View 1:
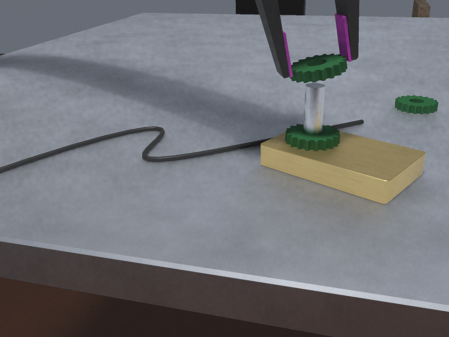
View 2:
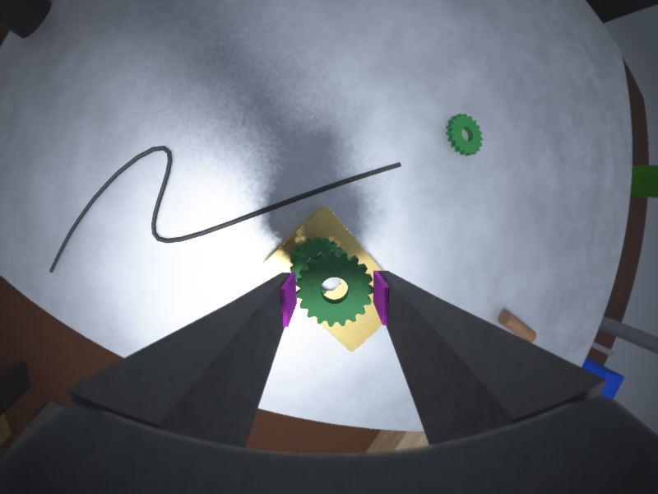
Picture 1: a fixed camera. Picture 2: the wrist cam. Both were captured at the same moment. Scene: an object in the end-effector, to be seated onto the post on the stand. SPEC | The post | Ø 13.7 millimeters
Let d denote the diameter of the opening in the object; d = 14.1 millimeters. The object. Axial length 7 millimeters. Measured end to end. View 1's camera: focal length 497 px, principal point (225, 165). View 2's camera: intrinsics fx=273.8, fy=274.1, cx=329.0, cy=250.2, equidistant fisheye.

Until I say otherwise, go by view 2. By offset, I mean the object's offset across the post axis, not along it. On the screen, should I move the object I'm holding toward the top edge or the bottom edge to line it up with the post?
top

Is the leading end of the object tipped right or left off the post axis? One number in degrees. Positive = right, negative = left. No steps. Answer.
12

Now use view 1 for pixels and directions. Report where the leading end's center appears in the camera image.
(318, 72)

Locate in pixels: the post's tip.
(315, 85)

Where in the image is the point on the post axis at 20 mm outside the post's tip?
(316, 57)

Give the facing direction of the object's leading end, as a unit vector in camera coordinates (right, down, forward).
[0.22, 0.88, 0.42]

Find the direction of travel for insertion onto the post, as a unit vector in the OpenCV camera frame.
[0.02, 0.91, 0.41]

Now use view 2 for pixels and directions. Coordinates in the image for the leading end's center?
(334, 286)

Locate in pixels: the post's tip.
(329, 279)

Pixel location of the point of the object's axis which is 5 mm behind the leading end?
(334, 289)

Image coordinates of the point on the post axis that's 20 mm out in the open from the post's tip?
(336, 289)

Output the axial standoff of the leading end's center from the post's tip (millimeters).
9.3 mm

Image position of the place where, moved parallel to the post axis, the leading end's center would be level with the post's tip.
(331, 282)

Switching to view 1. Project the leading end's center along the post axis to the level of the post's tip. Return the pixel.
(317, 85)

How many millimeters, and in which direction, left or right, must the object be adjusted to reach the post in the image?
1.6 mm, left
